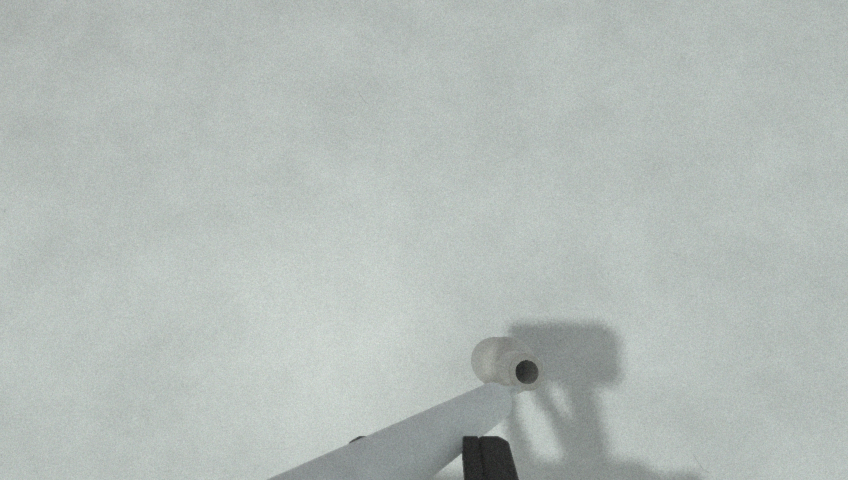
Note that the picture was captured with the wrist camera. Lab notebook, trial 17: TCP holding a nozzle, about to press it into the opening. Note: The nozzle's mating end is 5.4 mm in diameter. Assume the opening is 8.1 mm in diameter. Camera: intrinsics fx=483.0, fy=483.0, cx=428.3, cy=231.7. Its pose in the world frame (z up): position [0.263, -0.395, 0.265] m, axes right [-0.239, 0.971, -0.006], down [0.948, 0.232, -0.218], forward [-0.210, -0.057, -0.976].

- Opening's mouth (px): (526, 372)
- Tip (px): (518, 386)
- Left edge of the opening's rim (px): (515, 372)
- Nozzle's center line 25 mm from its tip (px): (495, 400)
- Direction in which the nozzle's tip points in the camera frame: [0.37, 0.17, 0.91]
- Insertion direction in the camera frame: [0.01, 0.22, 0.98]
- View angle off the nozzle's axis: 13°

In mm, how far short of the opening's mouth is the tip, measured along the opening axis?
Can't tell exactly from nearly end-on: roughly 33 to 52 mm. A side view would settle it.
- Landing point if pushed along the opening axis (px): (496, 374)
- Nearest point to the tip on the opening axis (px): (559, 383)

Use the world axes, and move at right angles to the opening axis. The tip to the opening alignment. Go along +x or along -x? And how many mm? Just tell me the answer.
3 mm -x

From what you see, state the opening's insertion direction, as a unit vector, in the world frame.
[0.00, 0.00, -1.00]

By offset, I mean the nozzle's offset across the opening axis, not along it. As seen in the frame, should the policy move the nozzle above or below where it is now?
Above

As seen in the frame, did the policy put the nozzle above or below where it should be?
Below

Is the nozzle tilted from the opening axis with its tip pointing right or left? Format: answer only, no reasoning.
Right

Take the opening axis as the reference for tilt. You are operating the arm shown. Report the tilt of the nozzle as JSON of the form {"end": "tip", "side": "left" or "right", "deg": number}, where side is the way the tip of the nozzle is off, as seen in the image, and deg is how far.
{"end": "tip", "side": "right", "deg": 21}

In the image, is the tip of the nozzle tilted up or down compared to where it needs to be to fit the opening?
up

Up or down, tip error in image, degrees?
Up 2°

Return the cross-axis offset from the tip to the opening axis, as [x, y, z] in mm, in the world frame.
[-3.4, 10.1, 0.0]

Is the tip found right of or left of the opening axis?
Left

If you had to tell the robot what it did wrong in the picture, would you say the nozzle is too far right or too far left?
I'd say it's too far left.

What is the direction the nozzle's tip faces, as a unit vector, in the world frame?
[-0.11, 0.34, -0.93]
